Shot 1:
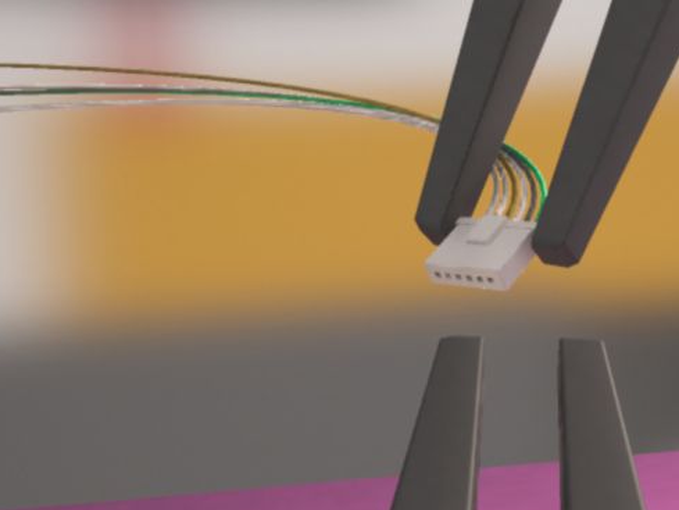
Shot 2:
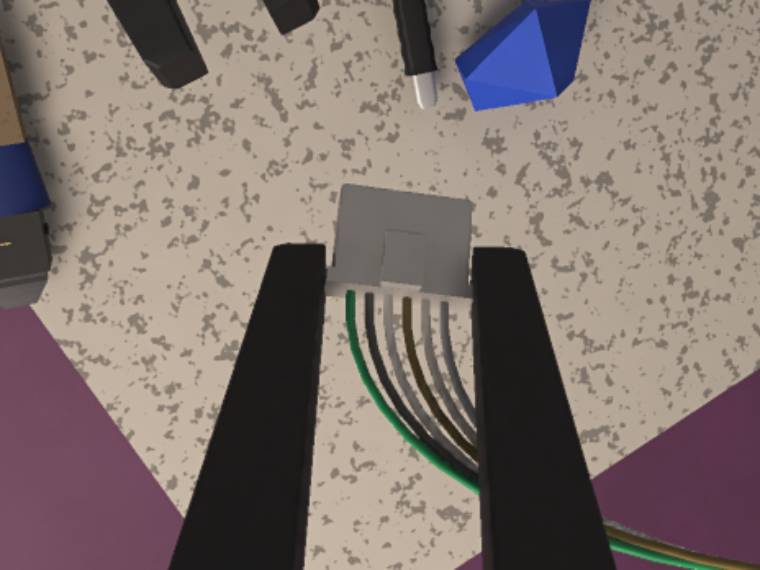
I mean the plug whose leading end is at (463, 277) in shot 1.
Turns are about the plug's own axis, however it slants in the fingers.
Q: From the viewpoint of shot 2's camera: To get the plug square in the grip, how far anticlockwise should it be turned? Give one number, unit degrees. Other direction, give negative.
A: 7.9
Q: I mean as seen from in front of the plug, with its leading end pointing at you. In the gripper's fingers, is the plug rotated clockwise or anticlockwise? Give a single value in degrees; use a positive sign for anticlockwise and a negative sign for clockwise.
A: 7.9
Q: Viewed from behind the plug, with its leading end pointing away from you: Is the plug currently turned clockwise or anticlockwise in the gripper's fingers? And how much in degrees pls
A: 7.9° clockwise
